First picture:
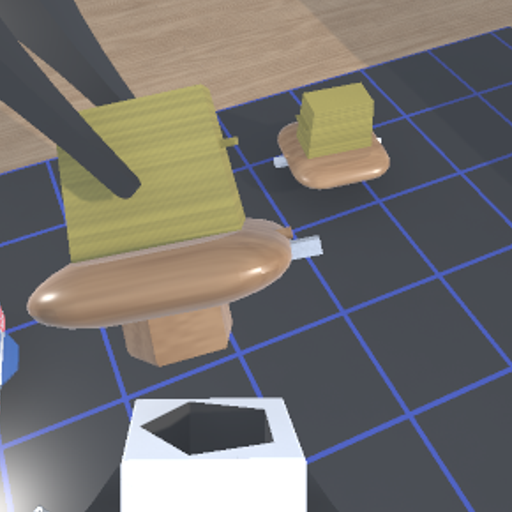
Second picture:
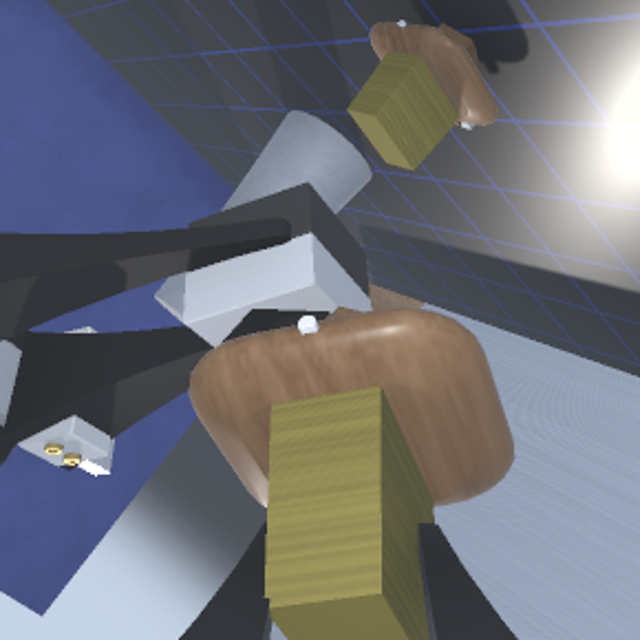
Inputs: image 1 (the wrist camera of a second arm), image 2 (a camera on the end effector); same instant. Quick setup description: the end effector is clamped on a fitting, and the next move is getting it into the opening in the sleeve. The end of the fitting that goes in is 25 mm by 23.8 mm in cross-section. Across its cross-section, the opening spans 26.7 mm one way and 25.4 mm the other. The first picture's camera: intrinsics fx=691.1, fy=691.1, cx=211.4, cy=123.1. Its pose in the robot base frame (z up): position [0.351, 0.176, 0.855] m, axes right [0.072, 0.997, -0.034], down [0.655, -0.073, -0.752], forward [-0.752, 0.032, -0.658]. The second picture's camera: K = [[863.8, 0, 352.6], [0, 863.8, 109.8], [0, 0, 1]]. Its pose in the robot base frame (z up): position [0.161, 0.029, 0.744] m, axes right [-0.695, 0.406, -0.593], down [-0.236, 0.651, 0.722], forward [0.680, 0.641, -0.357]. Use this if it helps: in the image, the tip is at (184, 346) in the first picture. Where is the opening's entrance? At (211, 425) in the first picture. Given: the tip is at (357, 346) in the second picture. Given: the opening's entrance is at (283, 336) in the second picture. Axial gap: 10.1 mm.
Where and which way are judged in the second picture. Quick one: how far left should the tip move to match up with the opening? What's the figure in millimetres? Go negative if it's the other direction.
+15
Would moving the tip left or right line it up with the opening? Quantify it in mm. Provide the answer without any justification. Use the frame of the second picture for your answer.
left, 15 mm
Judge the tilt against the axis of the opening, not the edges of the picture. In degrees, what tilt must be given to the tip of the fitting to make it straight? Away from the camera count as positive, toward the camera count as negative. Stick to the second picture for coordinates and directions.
-11°
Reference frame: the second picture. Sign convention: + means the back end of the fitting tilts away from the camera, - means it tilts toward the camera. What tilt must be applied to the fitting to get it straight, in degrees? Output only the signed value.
+11
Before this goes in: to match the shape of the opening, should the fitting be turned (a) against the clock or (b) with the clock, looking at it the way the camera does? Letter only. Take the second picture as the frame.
a
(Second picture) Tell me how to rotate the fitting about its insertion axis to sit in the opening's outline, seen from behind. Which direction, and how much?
Counterclockwise, 7 degrees
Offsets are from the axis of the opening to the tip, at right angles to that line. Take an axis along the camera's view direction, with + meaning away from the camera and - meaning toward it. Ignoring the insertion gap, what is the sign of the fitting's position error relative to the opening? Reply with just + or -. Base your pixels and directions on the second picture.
-
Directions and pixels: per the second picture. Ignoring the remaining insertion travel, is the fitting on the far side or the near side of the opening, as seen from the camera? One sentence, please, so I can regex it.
It is on the near side.
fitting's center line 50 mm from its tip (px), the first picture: (139, 127)
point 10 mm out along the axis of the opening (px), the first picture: (211, 373)
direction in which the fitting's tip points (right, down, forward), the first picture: [0.21, 0.98, -0.03]
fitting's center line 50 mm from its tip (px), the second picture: (356, 609)
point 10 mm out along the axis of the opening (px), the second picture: (284, 379)
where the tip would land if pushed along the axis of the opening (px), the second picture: (353, 301)
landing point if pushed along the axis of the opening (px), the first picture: (184, 391)
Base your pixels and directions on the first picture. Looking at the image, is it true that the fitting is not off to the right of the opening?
Yes
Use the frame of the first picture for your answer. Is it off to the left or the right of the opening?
left
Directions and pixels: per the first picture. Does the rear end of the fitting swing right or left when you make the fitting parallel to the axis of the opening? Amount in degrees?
right, 12°
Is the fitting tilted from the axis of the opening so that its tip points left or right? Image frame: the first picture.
right
